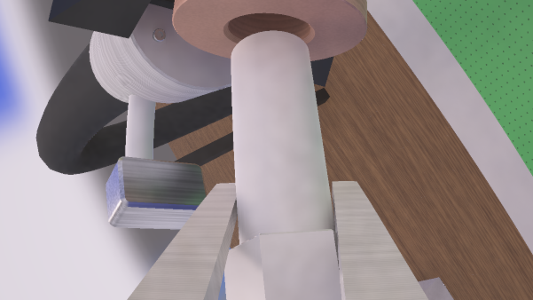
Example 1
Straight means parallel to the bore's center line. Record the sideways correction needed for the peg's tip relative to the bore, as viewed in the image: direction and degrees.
Right, 6°
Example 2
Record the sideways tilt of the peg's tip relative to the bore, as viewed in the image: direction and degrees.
Left, 6°
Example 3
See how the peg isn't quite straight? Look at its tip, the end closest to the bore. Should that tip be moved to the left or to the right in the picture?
Right
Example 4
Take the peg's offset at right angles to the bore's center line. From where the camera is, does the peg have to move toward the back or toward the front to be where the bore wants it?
front
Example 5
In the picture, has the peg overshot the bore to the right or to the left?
It has overshot to the right.
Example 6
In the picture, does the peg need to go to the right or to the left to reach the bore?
It needs to go to the left.
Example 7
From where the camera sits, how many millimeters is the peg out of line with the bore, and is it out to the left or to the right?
0.8 mm, to the right
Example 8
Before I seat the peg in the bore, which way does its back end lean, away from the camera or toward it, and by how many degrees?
Toward the camera, by 19 degrees.
